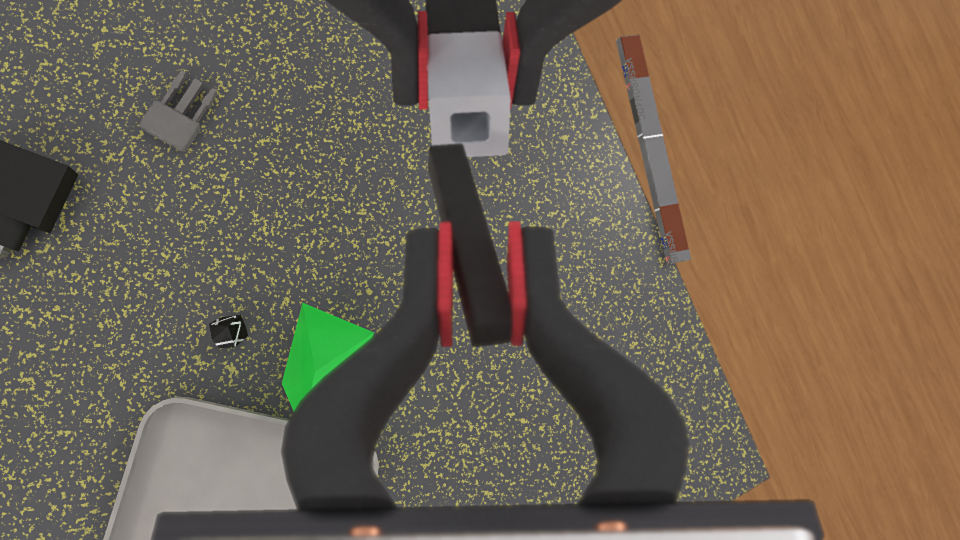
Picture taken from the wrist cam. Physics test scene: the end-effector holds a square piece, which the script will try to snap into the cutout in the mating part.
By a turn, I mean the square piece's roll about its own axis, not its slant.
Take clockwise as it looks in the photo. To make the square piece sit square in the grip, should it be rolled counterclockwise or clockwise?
counterclockwise

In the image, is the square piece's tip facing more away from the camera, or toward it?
away
